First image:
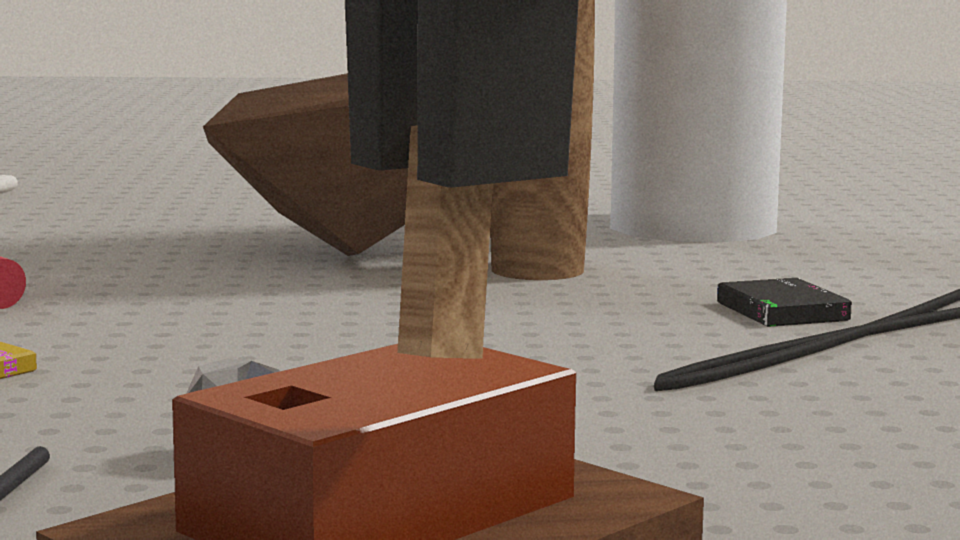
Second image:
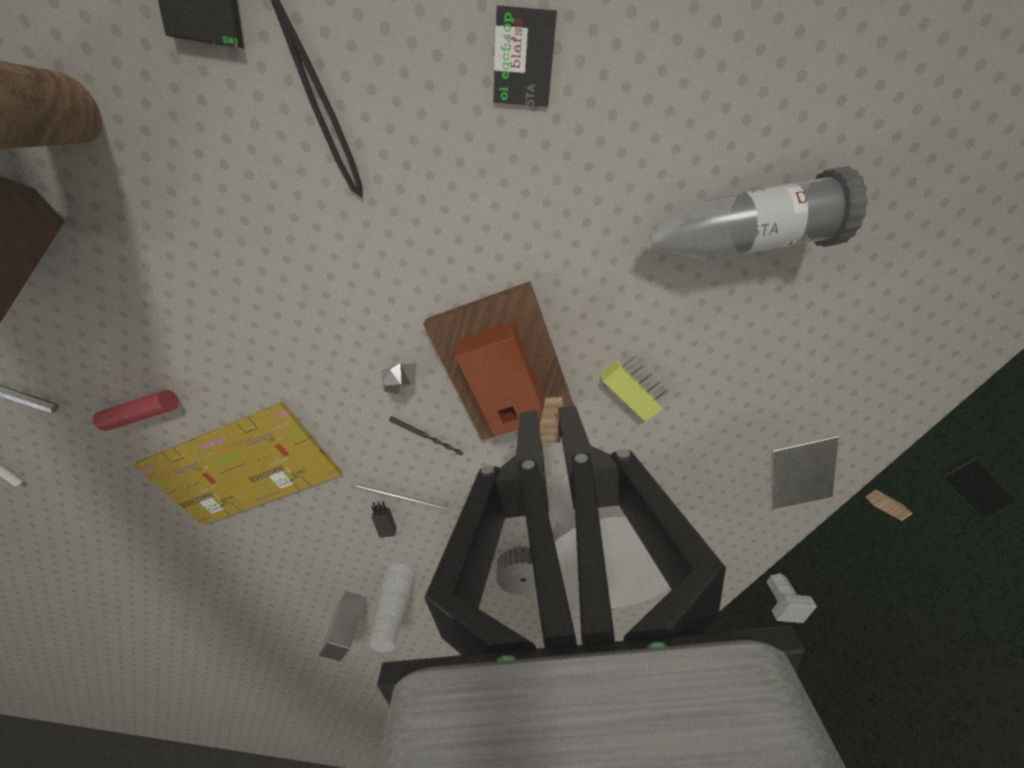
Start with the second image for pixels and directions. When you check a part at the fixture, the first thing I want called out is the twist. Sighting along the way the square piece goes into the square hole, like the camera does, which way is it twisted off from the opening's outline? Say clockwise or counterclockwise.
clockwise
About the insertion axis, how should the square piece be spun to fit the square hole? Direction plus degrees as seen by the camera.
CCW 11°
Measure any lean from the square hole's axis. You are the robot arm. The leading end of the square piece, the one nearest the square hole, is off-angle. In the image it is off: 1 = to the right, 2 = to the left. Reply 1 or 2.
1
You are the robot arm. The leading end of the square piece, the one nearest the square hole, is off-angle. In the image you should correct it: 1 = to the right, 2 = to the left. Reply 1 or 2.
2
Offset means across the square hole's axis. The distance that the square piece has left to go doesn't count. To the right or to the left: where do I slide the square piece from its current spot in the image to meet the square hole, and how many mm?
To the left, 25 mm
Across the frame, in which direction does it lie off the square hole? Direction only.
right
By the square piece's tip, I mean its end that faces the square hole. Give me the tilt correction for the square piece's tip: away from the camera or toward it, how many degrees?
Toward the camera, 9°
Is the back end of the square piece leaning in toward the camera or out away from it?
toward
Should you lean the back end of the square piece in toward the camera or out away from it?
away
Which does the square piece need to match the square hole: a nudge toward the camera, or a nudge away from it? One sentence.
It needs a nudge away from the camera.
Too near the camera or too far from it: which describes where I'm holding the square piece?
Too near the camera.
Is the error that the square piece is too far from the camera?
No
